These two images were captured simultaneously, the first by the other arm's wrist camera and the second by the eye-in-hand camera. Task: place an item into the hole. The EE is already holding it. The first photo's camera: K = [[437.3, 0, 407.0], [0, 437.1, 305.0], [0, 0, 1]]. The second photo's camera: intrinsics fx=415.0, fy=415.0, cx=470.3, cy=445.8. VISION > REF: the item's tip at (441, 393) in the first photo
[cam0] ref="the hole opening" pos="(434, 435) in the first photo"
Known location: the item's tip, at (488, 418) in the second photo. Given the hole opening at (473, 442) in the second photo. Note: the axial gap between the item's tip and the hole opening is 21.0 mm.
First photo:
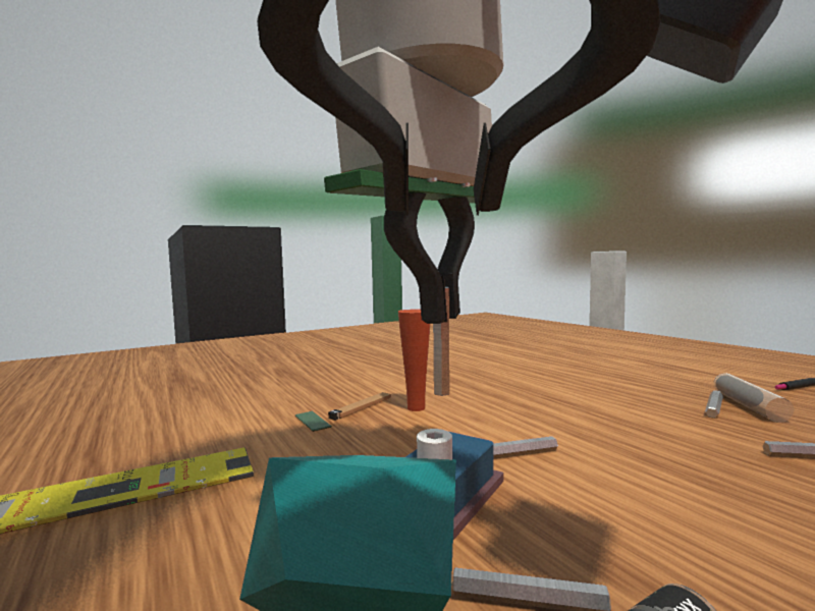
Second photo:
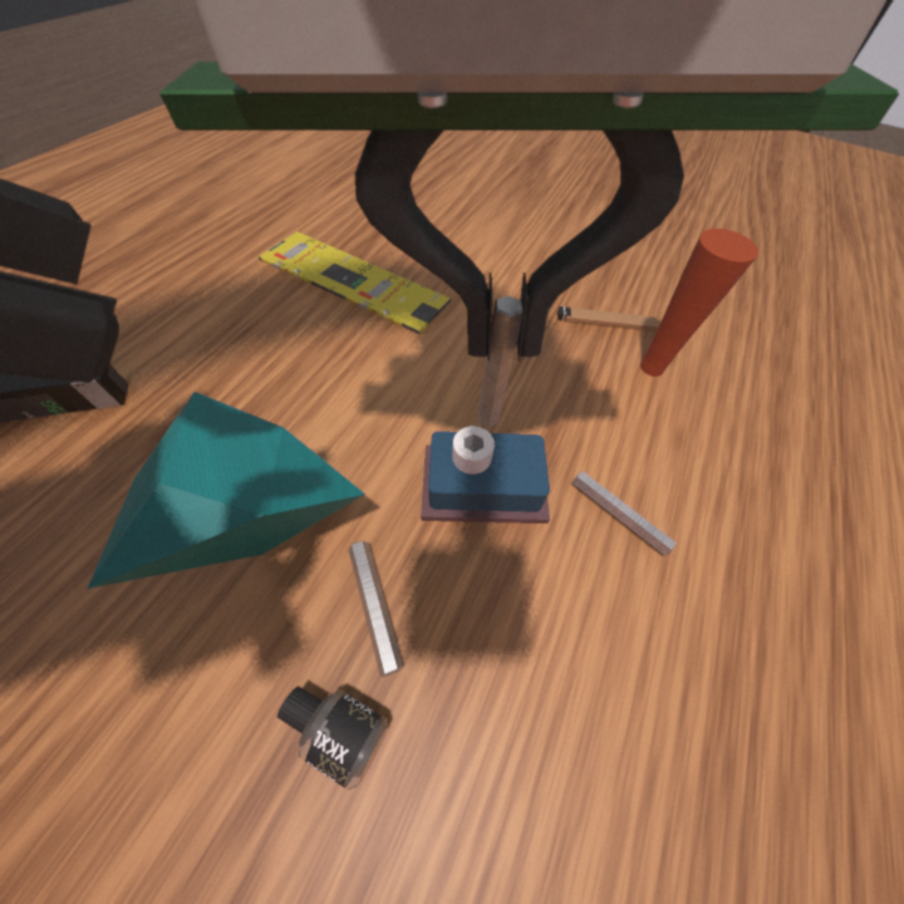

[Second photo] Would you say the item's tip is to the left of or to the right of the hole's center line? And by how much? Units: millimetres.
right, 4 mm

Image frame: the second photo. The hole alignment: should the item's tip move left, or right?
left

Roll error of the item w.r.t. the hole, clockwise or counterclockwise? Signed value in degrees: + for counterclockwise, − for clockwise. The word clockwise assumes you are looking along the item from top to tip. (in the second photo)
-0.2

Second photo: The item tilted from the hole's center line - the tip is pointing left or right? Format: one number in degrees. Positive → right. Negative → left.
-0.5

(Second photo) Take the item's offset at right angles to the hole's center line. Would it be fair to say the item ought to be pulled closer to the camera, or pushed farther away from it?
pushed

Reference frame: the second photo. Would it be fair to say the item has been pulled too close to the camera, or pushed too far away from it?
pulled
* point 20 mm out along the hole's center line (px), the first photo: (433, 397)
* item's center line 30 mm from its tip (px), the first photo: (441, 335)
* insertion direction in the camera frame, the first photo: [0.02, 0.99, 0.10]
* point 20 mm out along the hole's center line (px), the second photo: (477, 415)
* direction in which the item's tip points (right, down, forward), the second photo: [-0.08, 0.54, 0.84]
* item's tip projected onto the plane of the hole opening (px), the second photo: (483, 447)
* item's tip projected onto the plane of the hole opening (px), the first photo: (442, 433)
